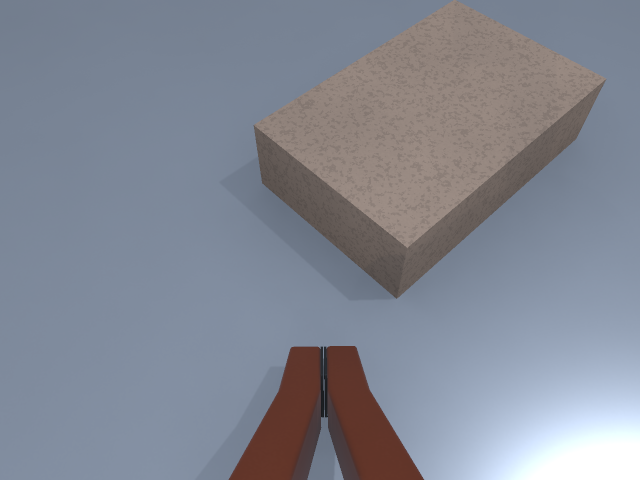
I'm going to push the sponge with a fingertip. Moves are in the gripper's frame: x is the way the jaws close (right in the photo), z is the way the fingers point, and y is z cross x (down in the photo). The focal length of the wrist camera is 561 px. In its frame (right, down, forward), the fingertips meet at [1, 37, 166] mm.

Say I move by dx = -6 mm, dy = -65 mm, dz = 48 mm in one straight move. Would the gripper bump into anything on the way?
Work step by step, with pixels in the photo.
Path of the gripper's tip: [323, 366] to [301, 125]
Height above the table: 8 mm to 32 mm
After 47 mm, a finger hits the sponge at [338, 199].
Answer: Yes.

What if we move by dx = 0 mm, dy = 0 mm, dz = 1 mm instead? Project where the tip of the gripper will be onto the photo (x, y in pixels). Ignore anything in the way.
[323, 364]

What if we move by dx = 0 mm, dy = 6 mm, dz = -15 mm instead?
[324, 415]

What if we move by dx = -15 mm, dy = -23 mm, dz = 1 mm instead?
[270, 294]

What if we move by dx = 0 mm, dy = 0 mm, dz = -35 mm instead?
[324, 445]

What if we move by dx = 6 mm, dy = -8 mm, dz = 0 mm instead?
[342, 341]
